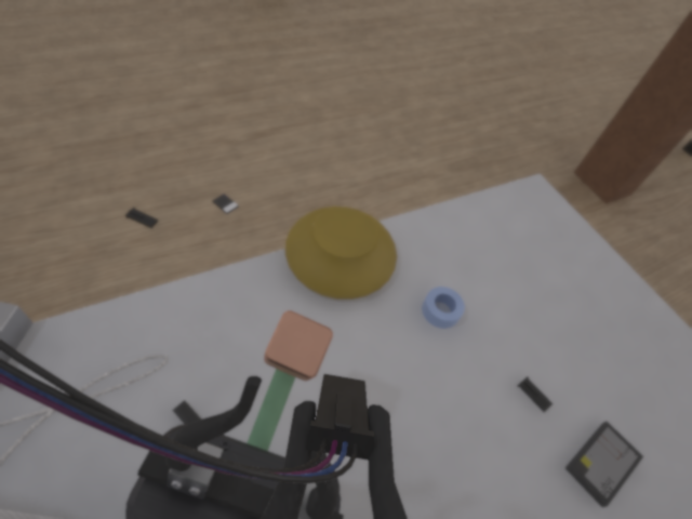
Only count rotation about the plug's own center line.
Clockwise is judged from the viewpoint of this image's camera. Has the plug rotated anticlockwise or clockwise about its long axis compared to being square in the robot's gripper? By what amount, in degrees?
Clockwise, 7 deg
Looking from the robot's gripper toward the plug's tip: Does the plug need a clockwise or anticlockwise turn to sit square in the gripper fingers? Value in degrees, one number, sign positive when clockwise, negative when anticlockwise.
-7
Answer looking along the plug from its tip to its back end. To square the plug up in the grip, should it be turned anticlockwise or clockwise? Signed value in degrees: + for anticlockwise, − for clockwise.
-7
